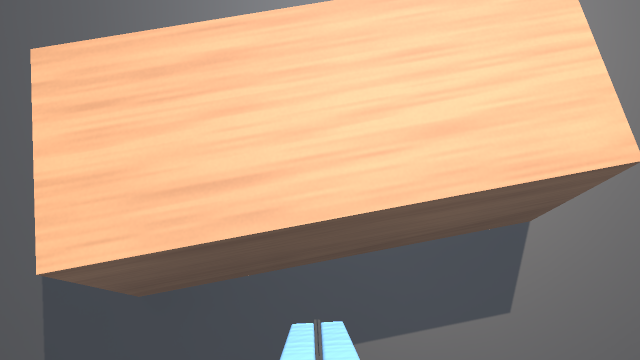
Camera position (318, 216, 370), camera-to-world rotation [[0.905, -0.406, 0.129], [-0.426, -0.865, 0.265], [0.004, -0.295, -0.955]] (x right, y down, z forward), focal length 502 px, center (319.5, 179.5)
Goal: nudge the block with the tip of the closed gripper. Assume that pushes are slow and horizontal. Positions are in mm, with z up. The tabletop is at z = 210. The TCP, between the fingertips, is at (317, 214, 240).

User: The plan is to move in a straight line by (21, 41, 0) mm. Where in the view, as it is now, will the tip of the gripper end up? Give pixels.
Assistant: (325, 167)

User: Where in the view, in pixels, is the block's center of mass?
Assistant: (324, 150)

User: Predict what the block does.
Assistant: It slides along with almost no turn.

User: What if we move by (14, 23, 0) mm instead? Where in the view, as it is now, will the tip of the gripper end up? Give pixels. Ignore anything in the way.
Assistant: (329, 237)

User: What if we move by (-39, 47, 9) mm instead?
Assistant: (89, 232)

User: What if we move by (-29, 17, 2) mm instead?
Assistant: (180, 333)

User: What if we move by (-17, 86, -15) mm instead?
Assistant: (152, 108)
